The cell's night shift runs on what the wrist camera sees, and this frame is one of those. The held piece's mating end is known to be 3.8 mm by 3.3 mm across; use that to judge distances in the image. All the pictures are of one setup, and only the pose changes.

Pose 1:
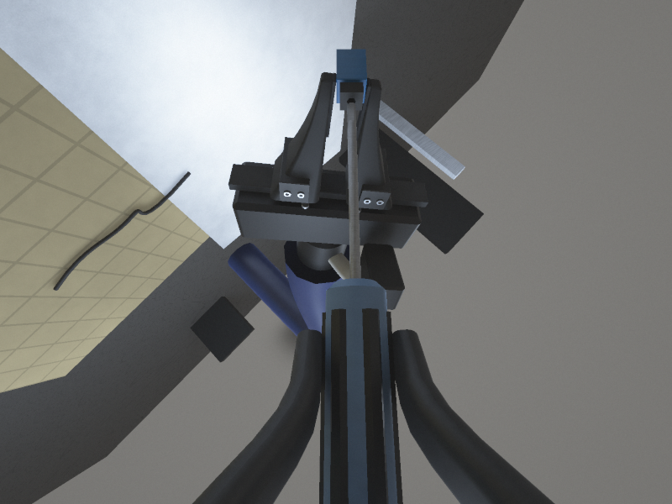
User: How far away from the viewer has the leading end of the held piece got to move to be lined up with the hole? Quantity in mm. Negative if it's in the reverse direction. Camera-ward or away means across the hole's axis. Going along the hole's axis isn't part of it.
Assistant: 0.0
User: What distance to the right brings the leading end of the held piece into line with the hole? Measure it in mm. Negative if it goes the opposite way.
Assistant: 0.0
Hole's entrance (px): [351, 101]
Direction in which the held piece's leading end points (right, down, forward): [0.00, -0.95, 0.33]

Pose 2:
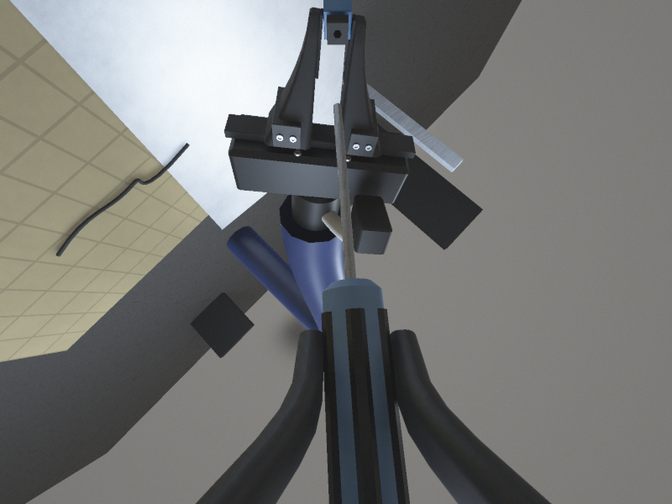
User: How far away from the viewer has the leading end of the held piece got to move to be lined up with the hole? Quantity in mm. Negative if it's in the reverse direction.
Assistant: -4.0
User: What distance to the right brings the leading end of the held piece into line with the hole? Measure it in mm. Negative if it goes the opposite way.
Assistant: 0.2
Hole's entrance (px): [337, 34]
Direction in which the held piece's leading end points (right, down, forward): [-0.06, -0.94, 0.33]

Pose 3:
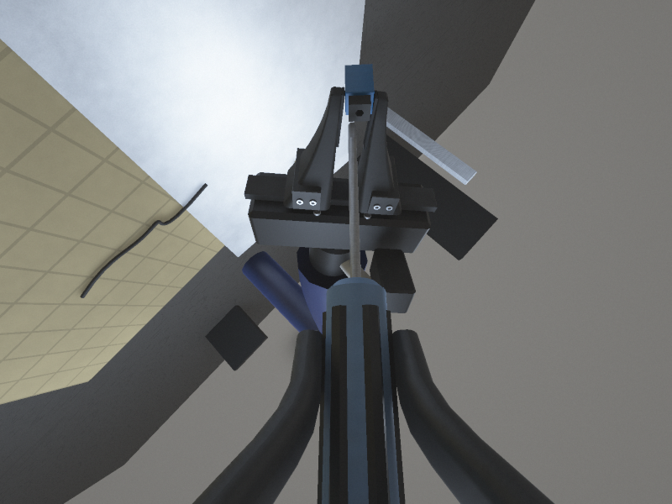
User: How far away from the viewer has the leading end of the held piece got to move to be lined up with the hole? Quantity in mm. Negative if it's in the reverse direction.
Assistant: -3.7
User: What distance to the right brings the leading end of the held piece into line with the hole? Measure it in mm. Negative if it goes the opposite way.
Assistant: 3.7
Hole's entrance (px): [359, 113]
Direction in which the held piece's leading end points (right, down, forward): [0.01, -0.90, 0.43]

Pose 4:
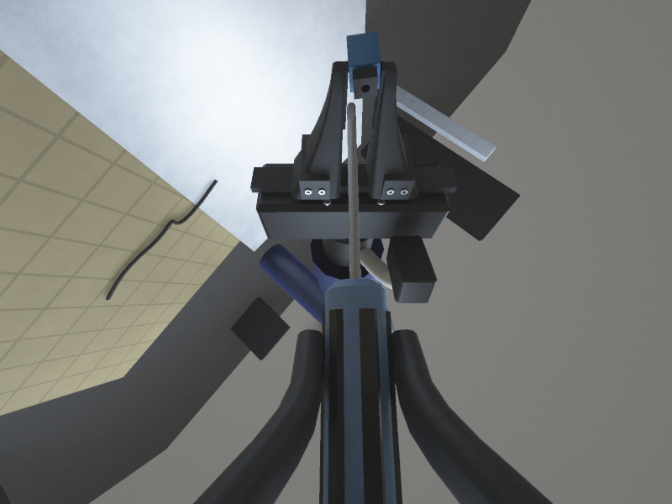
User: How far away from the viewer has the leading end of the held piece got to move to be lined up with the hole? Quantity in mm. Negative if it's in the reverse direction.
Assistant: -5.1
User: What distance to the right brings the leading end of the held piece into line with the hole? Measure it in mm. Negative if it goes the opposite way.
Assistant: 6.6
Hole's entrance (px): [365, 88]
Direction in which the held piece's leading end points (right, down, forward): [0.00, -0.95, 0.33]

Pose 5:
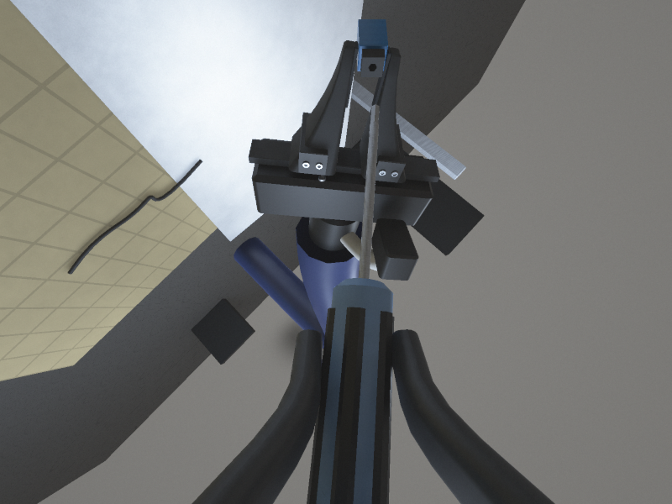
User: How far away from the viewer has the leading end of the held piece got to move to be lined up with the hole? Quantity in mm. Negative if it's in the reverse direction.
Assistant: -1.0
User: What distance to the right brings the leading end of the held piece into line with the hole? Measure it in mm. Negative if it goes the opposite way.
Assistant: -0.2
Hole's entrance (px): [372, 67]
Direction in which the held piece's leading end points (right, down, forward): [0.10, -0.94, 0.33]

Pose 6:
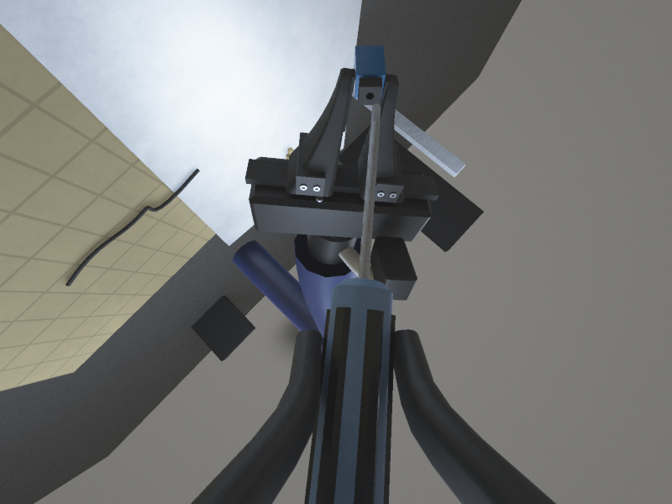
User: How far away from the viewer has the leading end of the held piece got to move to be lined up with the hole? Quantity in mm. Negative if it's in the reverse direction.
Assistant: 2.1
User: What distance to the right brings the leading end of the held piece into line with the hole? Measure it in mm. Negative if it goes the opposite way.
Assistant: -2.6
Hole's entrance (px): [370, 96]
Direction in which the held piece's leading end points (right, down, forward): [0.11, -0.94, 0.33]

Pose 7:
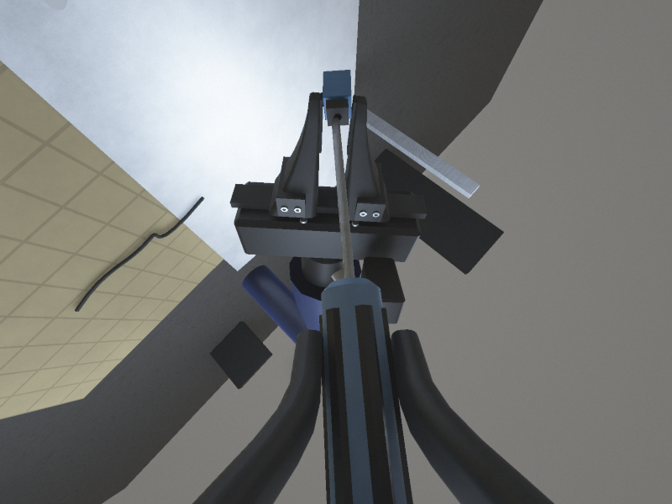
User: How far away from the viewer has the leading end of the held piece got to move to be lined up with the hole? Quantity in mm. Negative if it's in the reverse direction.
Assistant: -1.4
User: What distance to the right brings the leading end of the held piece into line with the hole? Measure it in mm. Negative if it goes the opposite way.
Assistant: 1.1
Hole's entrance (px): [337, 117]
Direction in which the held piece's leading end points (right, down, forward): [-0.07, -0.91, 0.40]

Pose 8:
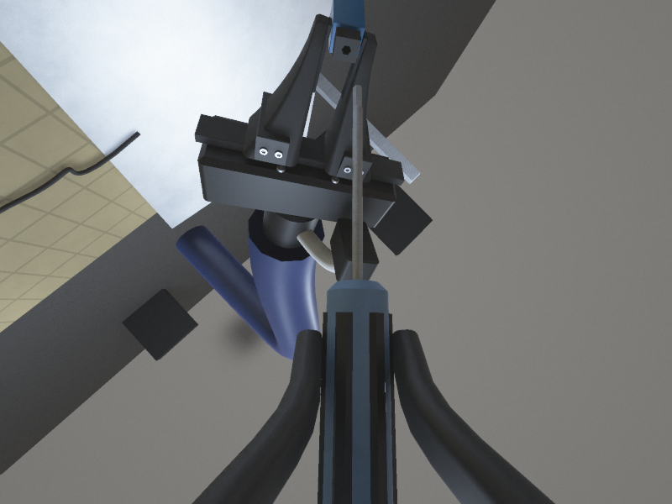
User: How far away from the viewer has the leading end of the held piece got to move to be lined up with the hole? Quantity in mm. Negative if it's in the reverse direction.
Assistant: -3.4
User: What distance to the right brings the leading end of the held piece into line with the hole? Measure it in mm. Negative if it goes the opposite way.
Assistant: -4.2
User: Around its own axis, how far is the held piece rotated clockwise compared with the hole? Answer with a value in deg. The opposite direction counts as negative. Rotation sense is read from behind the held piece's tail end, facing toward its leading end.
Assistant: 0
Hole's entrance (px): [346, 50]
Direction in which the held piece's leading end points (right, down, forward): [0.02, -0.97, 0.24]
